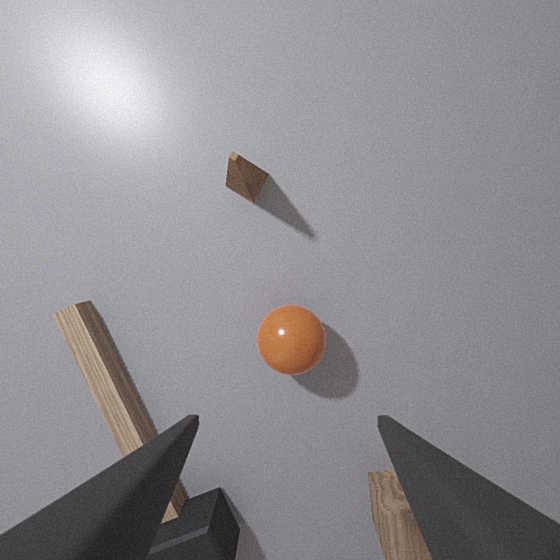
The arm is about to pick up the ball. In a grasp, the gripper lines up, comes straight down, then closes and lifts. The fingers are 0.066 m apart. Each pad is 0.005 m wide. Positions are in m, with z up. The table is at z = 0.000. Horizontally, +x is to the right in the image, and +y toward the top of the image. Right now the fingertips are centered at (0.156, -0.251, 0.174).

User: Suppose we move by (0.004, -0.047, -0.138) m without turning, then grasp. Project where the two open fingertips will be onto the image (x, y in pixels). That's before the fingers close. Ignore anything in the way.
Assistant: (252, 383) and (331, 383)

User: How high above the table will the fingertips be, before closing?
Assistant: 0.035 m

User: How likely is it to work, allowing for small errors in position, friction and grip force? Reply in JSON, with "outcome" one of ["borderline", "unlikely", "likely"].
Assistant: {"outcome": "unlikely"}

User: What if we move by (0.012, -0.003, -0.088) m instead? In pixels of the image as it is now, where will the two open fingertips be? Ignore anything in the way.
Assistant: (254, 351) and (356, 351)

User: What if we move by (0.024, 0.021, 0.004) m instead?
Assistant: (263, 371) and (452, 371)

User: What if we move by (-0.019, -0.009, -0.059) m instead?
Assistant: (195, 379) and (312, 379)

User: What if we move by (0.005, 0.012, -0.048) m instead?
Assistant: (234, 348) and (361, 348)
